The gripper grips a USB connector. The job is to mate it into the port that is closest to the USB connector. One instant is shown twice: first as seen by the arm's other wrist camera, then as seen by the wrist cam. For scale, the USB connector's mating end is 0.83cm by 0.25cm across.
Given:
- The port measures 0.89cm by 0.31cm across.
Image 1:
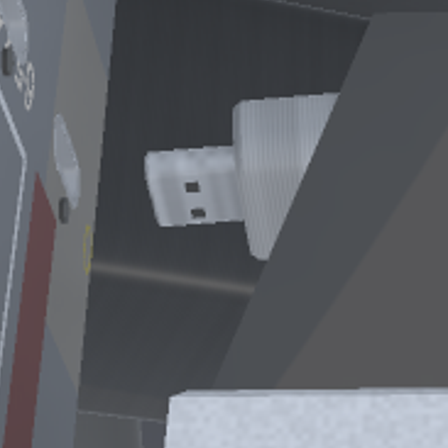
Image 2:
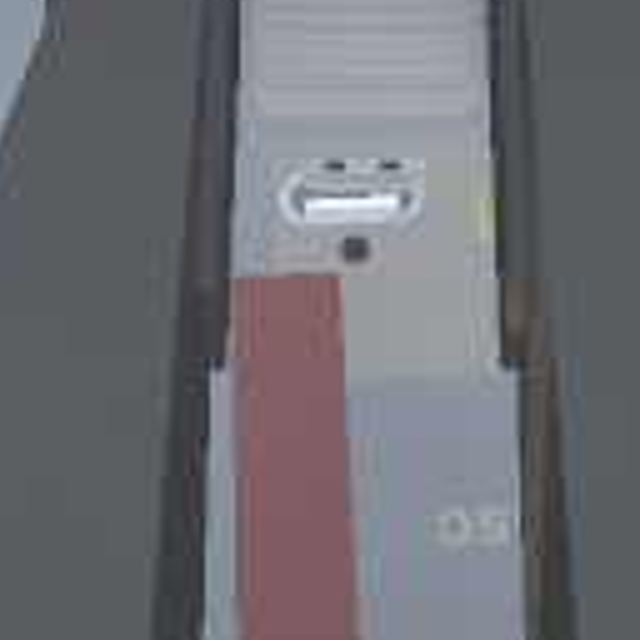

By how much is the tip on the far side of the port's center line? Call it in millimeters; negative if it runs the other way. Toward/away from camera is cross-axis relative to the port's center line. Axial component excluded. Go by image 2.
-2.5
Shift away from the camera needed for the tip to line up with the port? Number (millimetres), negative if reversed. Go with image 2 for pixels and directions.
2.5
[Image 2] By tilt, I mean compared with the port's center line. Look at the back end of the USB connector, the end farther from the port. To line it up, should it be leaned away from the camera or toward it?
Toward it
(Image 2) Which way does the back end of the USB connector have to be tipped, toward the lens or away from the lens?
Toward the lens
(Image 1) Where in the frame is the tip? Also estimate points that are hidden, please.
[152, 190]
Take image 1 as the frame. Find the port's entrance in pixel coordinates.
[66, 161]
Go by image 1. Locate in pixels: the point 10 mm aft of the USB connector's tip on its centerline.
[282, 179]
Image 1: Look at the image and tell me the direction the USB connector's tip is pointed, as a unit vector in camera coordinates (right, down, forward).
[-1.00, 0.08, -0.05]
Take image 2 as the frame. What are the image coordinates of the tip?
[362, 178]
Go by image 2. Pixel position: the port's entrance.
[352, 196]
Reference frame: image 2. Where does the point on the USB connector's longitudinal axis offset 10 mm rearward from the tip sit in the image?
[362, 91]
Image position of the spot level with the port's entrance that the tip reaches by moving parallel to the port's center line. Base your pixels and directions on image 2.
[362, 227]
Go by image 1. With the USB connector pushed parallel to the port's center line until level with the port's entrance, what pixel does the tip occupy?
[65, 193]
